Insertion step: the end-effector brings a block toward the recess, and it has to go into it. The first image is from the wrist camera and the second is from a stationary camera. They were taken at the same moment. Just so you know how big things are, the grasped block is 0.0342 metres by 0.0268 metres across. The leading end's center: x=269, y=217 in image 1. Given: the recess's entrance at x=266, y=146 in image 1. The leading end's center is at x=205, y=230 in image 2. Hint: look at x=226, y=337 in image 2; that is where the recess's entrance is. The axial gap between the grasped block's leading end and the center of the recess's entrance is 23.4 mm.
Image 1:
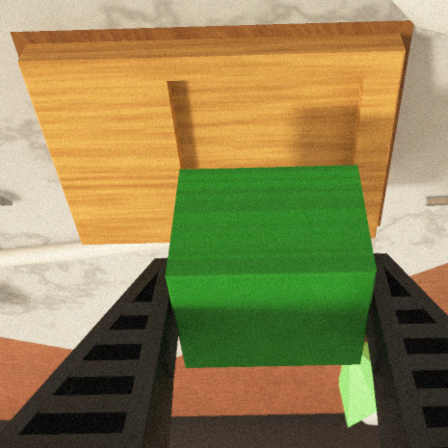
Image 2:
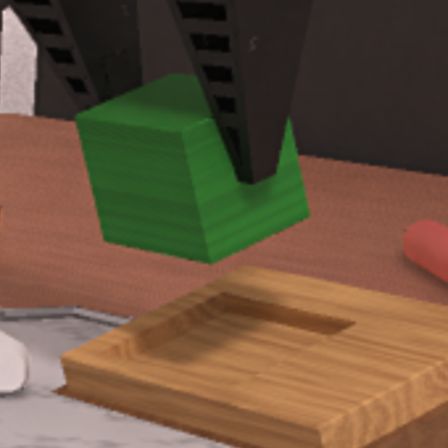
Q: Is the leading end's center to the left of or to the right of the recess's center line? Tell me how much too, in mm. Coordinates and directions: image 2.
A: right, 0.7 mm

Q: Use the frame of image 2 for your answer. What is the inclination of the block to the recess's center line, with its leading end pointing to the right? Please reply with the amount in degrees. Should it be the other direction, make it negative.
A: 0
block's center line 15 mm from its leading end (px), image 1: x=270, y=270
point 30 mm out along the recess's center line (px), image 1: x=268, y=235
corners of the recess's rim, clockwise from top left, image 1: x=166, y=81, x=364, y=75, x=350, y=200, x=186, y=204
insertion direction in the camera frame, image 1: [-0.01, -0.76, 0.65]
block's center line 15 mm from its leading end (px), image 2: x=190, y=162
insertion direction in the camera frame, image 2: [0.25, 0.94, 0.23]
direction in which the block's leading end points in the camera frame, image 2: [0.25, 0.94, 0.23]
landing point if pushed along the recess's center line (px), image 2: x=229, y=335
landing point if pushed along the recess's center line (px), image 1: x=268, y=149

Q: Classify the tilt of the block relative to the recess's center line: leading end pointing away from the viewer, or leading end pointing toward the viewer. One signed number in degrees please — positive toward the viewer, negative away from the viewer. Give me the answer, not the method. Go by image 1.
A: 0
